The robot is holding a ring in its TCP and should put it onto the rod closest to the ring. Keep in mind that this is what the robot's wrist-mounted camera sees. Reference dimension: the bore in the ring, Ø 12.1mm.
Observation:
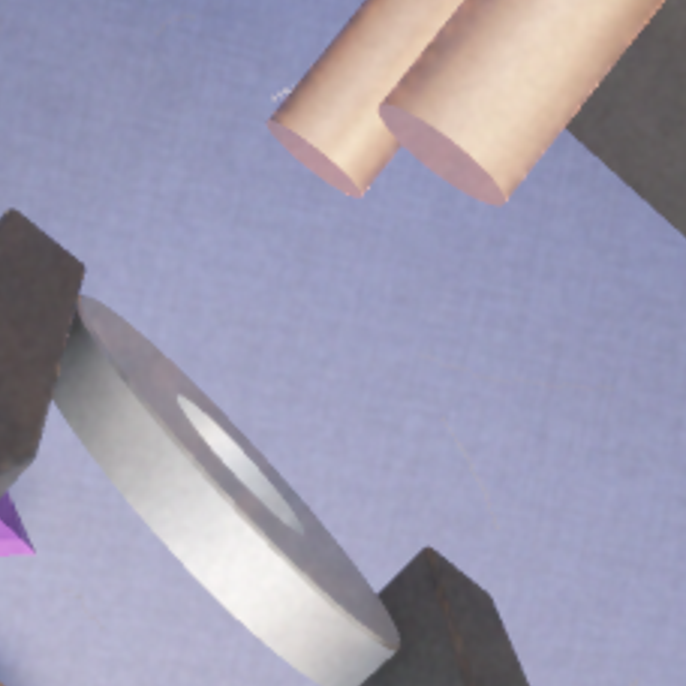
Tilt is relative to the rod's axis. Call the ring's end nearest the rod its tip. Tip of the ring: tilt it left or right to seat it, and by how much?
Left by 9°
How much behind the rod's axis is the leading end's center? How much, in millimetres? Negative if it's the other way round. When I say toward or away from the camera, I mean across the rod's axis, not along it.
-10.1
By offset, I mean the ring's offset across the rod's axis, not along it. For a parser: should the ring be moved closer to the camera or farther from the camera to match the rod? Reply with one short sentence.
It should be moved farther from the camera.
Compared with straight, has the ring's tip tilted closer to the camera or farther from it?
Closer to the camera.
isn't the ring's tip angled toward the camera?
yes
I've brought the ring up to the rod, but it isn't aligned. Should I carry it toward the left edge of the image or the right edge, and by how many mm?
The left edge, 2.4 mm
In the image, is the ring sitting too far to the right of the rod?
Yes
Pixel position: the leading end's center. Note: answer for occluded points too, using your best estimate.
[240, 463]
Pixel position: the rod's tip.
[440, 155]
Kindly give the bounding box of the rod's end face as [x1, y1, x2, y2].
[377, 104, 504, 205]
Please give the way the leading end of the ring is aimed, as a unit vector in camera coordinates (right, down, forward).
[0.73, -0.68, -0.04]
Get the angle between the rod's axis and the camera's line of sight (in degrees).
77
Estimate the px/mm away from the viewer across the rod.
3.1
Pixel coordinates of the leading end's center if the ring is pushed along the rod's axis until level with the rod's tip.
[489, 149]
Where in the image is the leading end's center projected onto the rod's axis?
[213, 440]
